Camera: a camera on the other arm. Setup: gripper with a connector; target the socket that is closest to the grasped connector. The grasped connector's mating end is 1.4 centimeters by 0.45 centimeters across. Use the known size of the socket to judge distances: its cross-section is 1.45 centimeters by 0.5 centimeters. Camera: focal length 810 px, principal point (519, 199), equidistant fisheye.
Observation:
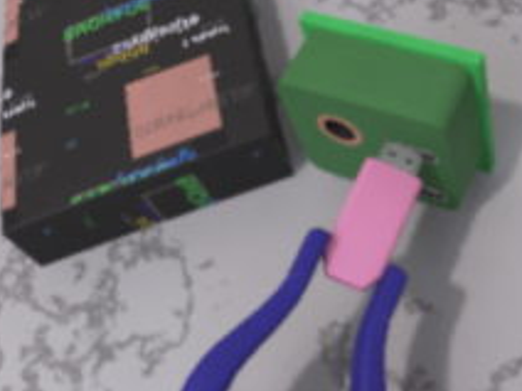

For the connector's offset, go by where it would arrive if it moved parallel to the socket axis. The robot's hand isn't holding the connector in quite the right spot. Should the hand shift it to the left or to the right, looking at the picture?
It should shift it to the right.
